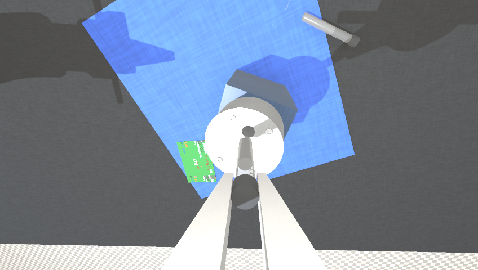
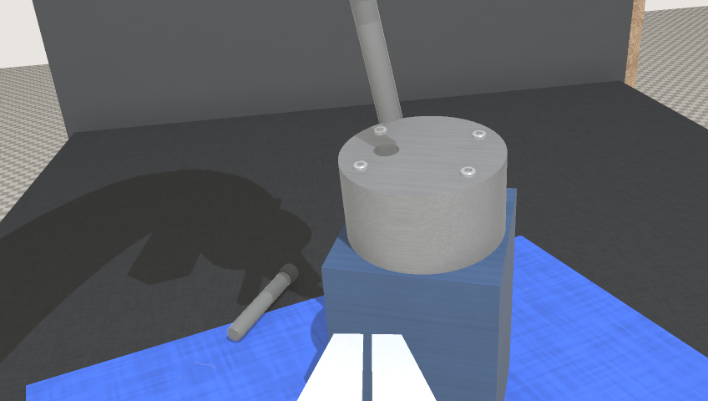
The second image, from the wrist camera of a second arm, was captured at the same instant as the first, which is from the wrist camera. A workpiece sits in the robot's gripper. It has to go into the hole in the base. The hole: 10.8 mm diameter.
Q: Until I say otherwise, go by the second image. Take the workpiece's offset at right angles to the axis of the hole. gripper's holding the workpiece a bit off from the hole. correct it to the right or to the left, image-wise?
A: to the left
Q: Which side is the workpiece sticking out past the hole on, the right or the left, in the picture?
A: right
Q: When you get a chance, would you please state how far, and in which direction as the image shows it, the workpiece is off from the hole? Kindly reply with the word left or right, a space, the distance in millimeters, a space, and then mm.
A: right 3 mm
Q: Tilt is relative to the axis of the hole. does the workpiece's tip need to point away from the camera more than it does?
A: yes
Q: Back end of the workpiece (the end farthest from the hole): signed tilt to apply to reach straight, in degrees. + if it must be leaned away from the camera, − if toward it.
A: -10°
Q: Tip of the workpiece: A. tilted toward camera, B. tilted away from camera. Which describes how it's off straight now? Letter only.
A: A
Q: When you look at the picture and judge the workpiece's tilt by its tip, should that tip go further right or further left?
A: The tip should go further left.
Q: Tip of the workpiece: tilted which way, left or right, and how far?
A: 8° to the right
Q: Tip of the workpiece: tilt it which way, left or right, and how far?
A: 8° to the left
